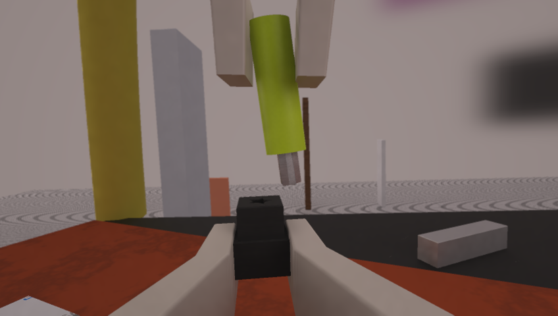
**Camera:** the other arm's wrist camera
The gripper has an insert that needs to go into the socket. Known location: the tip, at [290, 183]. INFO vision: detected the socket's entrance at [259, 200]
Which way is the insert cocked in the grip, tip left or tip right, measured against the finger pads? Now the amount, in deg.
9 degrees right
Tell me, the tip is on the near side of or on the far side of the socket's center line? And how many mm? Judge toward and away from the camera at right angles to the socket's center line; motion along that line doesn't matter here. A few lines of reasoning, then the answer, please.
Tip at [290, 183], socket at [259, 200]
Gap along the axis ≈ 7.2 mm
Pushed straight in, it lands at [291, 205]
Its miss has a component of 5.7 px to the near side
Scale that way ≈ 0.75 px/mm
Offset = 5.7 / 0.75 = 7.6 mm
=> 7.6 mm to the near side
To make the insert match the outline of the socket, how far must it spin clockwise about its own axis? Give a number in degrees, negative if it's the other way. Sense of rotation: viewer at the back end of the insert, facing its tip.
1
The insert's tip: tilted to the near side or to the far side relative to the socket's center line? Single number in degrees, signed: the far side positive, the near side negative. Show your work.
If it were straight, the insert would be seen about 79° from end-on
It's seen about 79° from end-on
Its back end leans 79 - 79 = 0°
=> 0
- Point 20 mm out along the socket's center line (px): [257, 144]
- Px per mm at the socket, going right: 2.8
